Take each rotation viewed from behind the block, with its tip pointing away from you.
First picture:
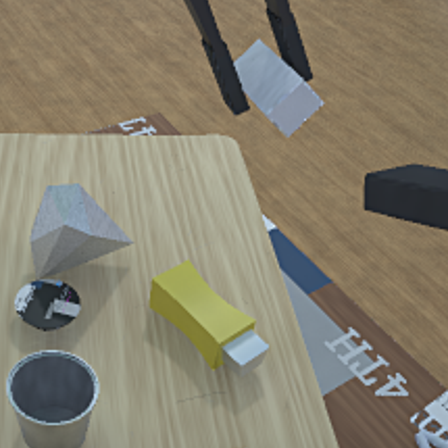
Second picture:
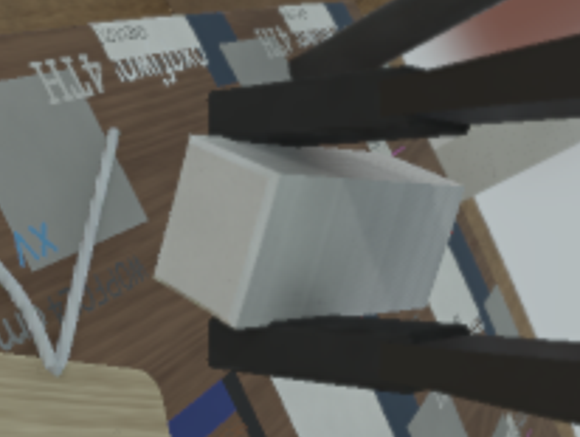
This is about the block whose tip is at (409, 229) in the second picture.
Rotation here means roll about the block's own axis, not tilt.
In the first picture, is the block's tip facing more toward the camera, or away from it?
Toward

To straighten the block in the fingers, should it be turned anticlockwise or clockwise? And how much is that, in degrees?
21 deg anticlockwise

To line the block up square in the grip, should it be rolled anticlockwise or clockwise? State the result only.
Anticlockwise
